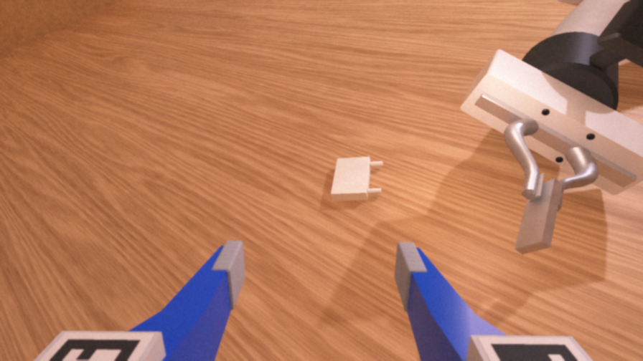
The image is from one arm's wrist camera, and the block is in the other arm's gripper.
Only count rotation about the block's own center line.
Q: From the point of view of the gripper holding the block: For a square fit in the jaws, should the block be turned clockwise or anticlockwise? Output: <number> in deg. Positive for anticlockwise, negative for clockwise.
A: -9
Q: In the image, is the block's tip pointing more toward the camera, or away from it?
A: Toward
